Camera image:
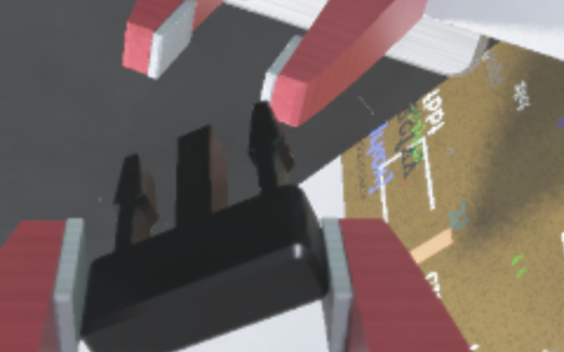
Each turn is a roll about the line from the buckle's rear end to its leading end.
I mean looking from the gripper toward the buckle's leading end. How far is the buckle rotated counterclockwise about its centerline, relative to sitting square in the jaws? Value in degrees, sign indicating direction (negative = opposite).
25

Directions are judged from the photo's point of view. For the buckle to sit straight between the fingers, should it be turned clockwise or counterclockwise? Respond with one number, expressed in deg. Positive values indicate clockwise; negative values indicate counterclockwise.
25

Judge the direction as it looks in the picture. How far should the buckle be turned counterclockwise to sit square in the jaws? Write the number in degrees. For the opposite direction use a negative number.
-25
